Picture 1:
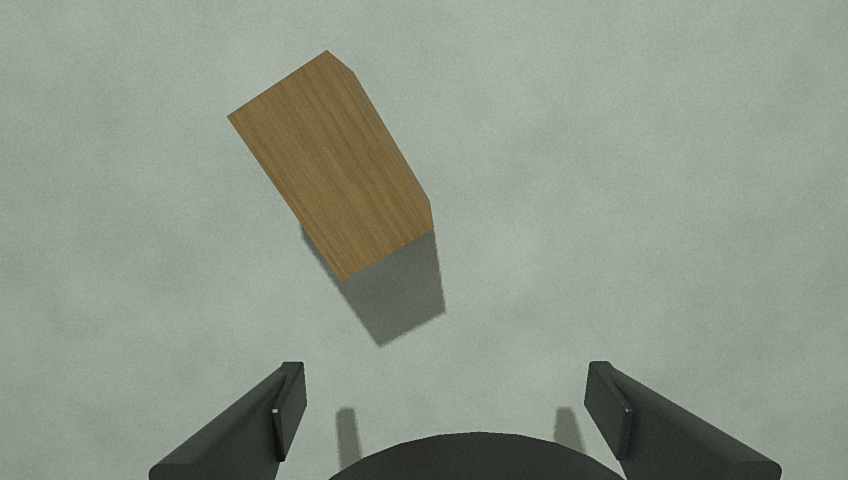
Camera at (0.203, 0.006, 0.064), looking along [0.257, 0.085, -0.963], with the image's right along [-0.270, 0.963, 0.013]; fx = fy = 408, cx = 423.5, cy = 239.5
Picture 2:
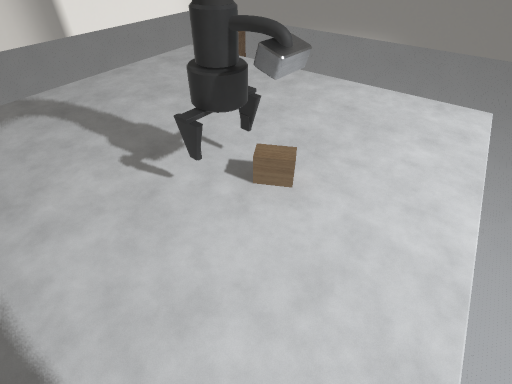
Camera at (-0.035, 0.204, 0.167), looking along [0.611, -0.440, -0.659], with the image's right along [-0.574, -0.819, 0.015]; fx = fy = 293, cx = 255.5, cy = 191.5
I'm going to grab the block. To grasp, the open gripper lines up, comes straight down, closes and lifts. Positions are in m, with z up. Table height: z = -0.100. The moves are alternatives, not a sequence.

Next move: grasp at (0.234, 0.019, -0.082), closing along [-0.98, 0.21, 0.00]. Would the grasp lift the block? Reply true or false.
false

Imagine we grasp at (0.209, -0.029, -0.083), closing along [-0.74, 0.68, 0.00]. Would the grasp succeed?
Yes.

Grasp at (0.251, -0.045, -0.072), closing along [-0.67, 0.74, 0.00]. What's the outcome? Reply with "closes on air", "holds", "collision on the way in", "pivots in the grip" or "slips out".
collision on the way in
